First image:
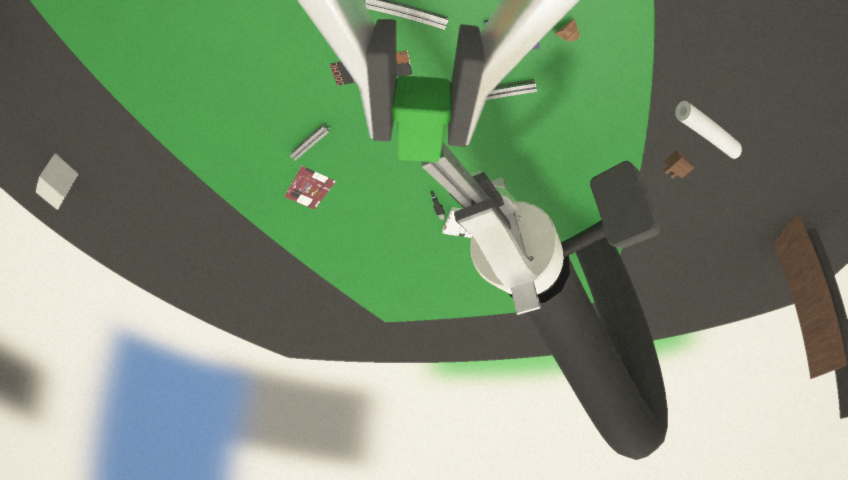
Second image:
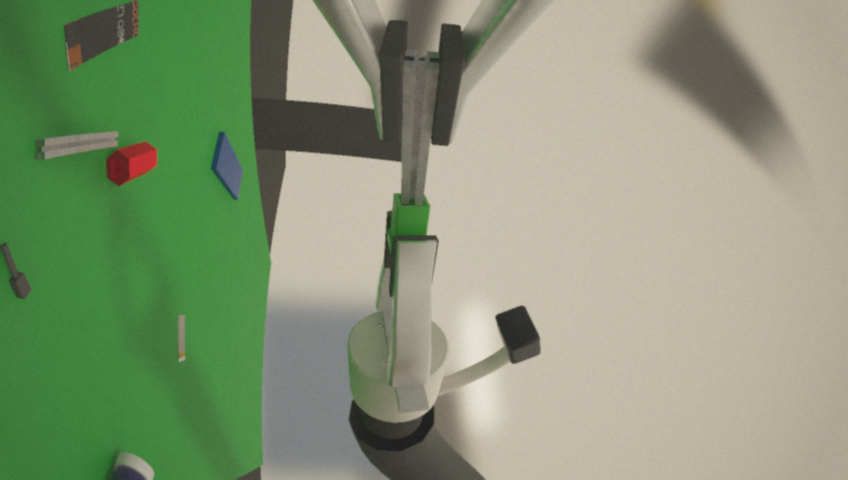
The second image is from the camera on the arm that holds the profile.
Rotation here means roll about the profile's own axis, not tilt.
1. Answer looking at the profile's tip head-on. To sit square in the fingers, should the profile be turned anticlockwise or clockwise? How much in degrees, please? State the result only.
0°

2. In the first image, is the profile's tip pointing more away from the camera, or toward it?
toward
